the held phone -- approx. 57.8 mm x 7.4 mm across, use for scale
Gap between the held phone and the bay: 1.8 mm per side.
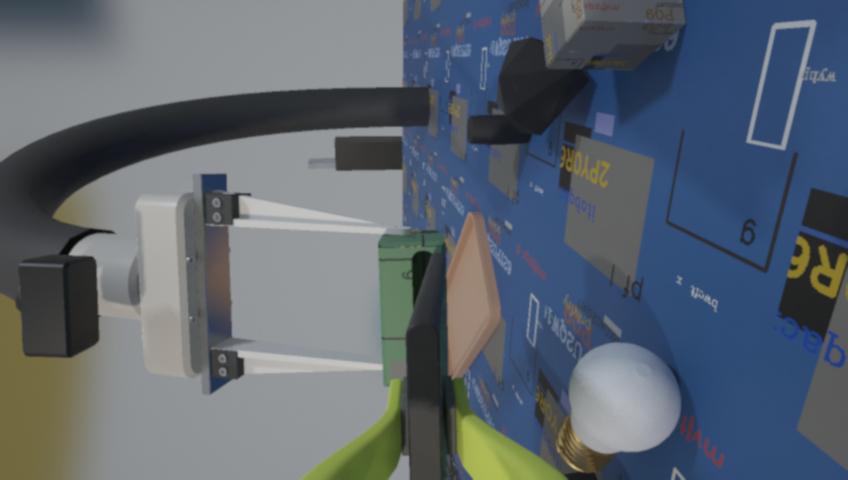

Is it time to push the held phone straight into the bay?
No. Tilt the held phone's back end 3 degrees to the right and 3 degrees away from the viewer, pivoting on its tip. Move the held phone 7.3 mm to the left. Then slide it straight in.

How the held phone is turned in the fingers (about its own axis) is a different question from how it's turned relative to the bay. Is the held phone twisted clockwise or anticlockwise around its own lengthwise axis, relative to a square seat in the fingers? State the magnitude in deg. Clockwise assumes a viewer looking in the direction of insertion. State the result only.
0 degrees
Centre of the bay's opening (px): x=424, y=313
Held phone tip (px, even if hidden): x=439, y=312
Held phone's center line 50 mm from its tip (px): x=436, y=343
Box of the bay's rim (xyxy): [411, 250, 437, 374]
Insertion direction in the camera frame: [0.00, -0.14, 0.99]
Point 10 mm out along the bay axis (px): x=424, y=319
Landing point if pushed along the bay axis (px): x=439, y=311
